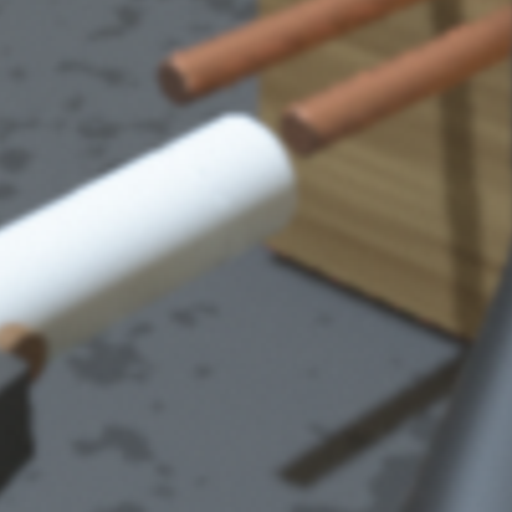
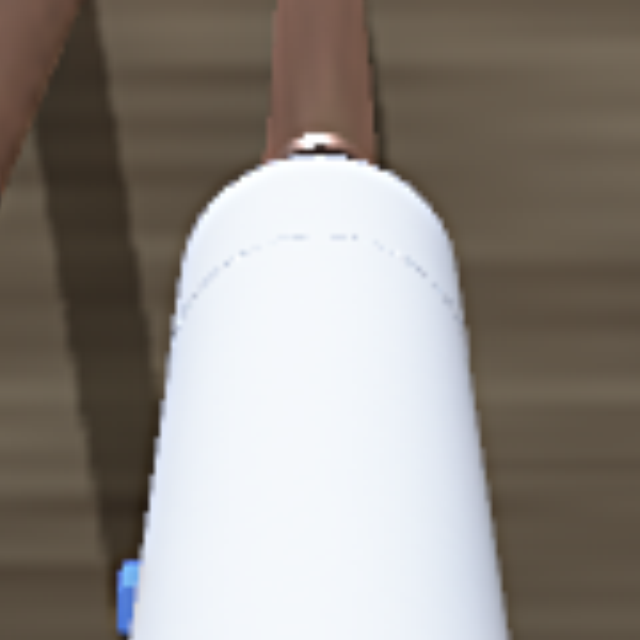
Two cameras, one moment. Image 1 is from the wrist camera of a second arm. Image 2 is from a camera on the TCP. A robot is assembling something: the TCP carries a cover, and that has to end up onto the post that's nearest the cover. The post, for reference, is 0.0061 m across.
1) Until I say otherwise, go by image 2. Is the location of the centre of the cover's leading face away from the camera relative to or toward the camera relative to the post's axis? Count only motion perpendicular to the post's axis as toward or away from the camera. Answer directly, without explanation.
Away
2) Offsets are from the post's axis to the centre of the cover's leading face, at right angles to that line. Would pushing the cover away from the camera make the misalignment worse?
Yes
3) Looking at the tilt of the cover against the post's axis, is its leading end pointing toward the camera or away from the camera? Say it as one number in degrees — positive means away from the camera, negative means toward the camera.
-2
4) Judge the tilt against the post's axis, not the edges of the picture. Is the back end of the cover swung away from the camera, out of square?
Yes
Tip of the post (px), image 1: [295, 134]
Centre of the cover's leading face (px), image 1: [252, 174]
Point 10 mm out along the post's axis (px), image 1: [232, 164]
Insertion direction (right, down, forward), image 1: [0.64, -0.32, 0.70]
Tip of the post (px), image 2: [320, 193]
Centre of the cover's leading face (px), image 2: [319, 284]
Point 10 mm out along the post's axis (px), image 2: [320, 260]
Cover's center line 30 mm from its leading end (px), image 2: [319, 603]
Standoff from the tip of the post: 6.8 mm
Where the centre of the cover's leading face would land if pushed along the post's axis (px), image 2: [319, 236]
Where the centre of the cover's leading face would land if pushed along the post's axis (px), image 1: [295, 153]
